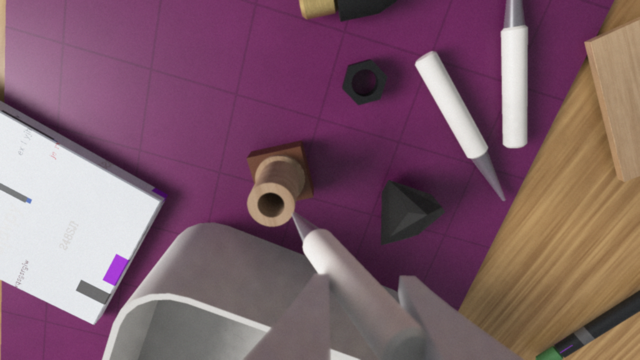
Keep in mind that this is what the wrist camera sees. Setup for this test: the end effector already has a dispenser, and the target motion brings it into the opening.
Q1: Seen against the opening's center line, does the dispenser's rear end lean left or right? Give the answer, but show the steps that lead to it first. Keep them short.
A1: Leading end at (293, 213)
50 mm back along its center line: (351, 284)
If it were straight, that would be at (274, 307)
The difference has a component of 68.0 px right
At about 4.41 px/mm, that's 68.0 / 4.41 = 15.4 mm
Its rear end leans asin(15.4 / 50) = 18° that way, so its leading end points left
So: right
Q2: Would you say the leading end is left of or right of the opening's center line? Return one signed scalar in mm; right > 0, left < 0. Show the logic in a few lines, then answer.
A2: Leading end at (293, 213), opening at (270, 205)
Gap along the axis ≈ 6.4 mm
Pushed straight in, it lands at (294, 206)
Its miss has a component of 23.4 px right
Scale that way ≈ 2.78 px/mm
Offset = 23.4 / 2.78 = 8.4 mm
So: 8.4
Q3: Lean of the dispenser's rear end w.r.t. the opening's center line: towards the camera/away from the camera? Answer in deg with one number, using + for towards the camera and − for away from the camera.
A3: 10
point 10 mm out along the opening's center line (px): (266, 216)
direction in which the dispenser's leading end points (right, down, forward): [-0.32, -0.24, 0.92]
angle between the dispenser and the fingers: 21 degrees
